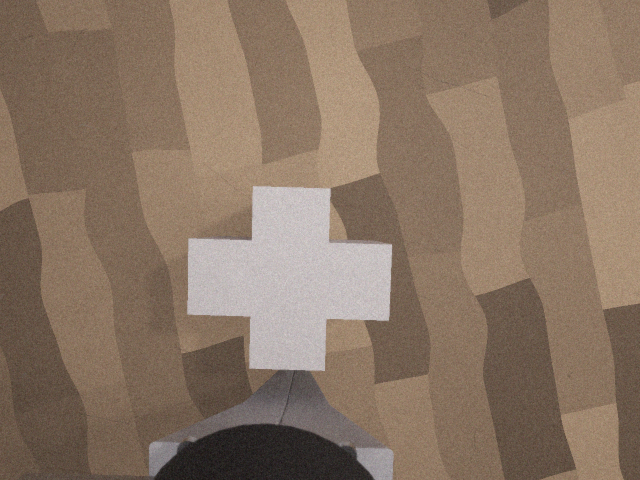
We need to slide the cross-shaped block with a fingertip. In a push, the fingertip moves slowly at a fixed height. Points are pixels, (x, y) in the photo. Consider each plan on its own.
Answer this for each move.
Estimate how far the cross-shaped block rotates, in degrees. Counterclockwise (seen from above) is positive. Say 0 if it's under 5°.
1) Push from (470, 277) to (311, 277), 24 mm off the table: 0
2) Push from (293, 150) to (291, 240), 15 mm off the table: 0
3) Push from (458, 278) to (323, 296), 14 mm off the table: -8
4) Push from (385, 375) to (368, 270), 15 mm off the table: 26
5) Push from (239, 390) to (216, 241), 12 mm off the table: -51
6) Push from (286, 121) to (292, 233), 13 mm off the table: 0
